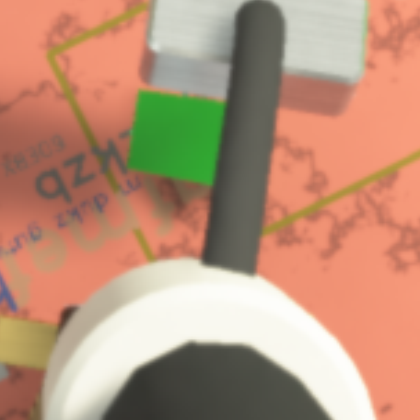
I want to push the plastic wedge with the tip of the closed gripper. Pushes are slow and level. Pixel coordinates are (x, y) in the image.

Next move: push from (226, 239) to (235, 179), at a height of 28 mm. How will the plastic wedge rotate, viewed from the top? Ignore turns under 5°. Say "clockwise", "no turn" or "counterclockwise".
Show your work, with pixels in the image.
In the image, it goes mostly up.
The center of mass is at (199, 139). Projected to the push's height, it's at (204, 140).
The push's line passes right of the center of mass.
Pushing up, right of the center of mass, turns it counterclockwise.
Answer: counterclockwise
